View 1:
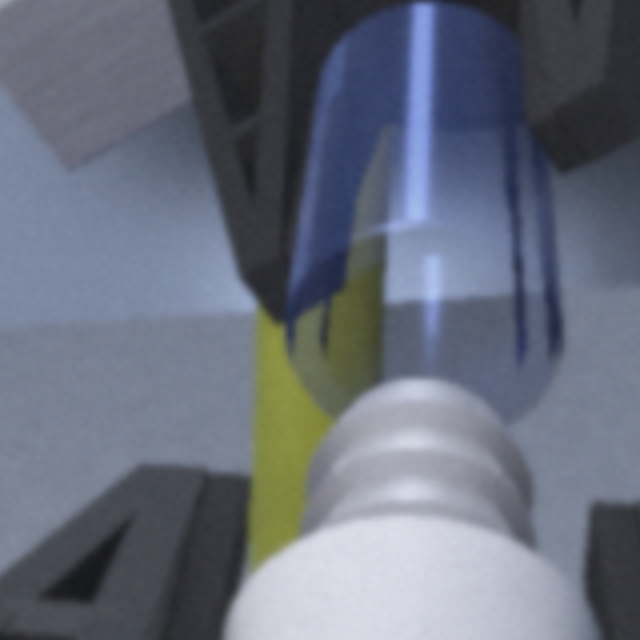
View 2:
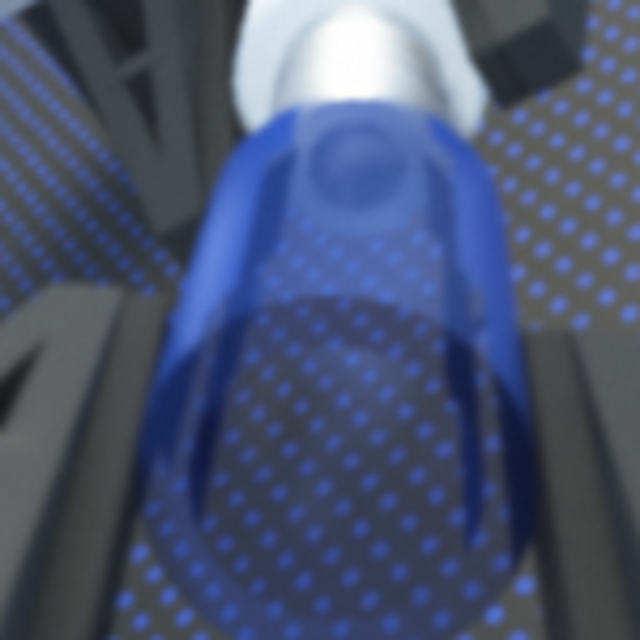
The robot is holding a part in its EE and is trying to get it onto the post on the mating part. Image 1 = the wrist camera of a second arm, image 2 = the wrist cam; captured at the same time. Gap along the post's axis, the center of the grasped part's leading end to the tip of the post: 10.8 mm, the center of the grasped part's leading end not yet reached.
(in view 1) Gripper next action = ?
Swing the part's rear end 2.4° farther from the camera, pivoting on its leading end. Then guide it straight on.
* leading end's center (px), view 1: (423,341)
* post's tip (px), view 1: (421,449)
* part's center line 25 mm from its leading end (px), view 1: (429,137)
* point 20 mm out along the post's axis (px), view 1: (429,261)
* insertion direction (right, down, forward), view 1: [-0.07, 0.46, -0.89]
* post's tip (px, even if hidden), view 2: (356,166)
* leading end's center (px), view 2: (356,234)
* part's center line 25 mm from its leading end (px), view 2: (339,432)
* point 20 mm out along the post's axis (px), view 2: (350,301)
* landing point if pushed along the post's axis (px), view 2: (359,166)
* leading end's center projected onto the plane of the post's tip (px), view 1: (418,451)
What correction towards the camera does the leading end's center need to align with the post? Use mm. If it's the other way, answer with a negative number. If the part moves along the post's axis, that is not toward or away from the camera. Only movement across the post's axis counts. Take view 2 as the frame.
0.0
